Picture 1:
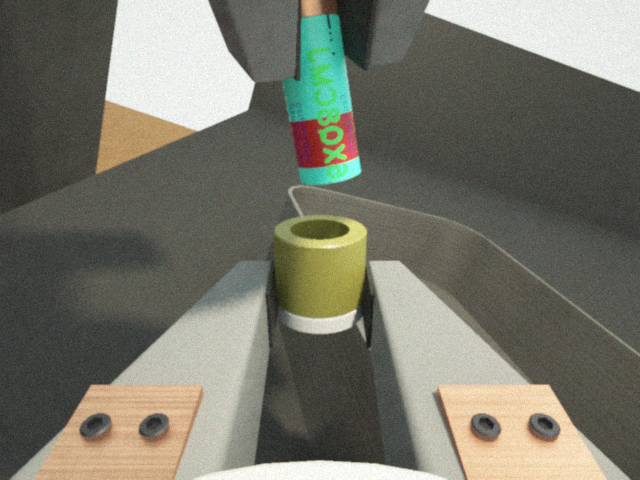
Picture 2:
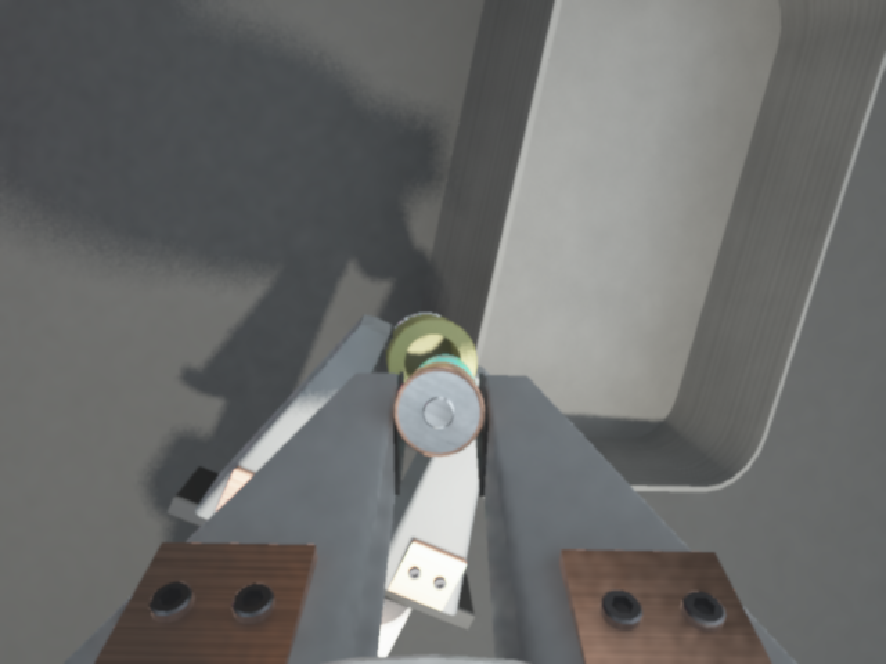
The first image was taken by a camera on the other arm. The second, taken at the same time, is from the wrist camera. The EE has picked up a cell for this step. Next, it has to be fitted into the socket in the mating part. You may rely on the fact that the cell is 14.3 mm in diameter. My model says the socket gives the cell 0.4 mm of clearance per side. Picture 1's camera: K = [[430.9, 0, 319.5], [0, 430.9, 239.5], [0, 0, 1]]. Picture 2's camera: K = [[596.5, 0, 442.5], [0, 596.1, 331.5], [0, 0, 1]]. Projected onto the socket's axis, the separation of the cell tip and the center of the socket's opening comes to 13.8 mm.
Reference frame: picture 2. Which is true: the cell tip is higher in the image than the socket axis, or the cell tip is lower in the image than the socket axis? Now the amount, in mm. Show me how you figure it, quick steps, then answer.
Tip at (444, 384), socket at (433, 363)
Gap along the axis ≈ 13.8 mm
Pushed straight in, it lands at (438, 375)
Its miss has a component of 12.0 px toward the bottom of the picture
Scale that way ≈ 3.76 px/mm
Offset = 12.0 / 3.76 = 3.2 mm
Answer: Lower, 3.2 mm
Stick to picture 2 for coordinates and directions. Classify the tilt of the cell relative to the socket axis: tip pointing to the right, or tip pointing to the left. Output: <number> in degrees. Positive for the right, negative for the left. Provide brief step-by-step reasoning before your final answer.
Tip at (444, 384)
50 mm back along its center line: (438, 412)
If it were straight, that would be at (484, 441)
The difference has a component of 45.0 px to the left
At about 6.28 px/mm, that's 45.0 / 6.28 = 7.2 mm
Its tail end leans asin(7.2 / 50) = 8° that way, so its tip points to the right
Answer: 8
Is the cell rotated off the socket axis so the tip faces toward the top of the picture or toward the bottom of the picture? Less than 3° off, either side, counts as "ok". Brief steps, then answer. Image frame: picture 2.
Tip at (444, 384)
50 mm back along its center line: (438, 412)
If it were straight, that would be at (484, 441)
The difference has a component of 29.3 px toward the top of the picture
At about 6.22 px/mm, that's 29.3 / 6.22 = 4.7 mm
Its tail end leans asin(4.7 / 50) = 5° that way, so its tip points toward the bottom of the picture
Answer: Down
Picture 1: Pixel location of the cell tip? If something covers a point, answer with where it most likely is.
(330, 177)
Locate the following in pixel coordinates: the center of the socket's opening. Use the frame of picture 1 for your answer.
(319, 229)
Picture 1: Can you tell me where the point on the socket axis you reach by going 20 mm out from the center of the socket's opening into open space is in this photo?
(319, 149)
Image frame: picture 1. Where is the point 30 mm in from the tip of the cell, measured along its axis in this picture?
(308, 40)
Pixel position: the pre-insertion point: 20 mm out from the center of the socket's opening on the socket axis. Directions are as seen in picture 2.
(442, 375)
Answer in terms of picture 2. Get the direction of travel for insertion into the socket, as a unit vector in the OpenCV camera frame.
[-0.12, -0.09, 0.99]
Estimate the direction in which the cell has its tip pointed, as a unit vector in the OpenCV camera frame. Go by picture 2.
[0.02, 0.00, 1.00]
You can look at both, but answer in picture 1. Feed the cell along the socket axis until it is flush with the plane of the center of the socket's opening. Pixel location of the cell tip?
(330, 232)
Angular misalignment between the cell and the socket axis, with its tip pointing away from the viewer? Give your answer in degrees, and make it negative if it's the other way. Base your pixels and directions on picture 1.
-1
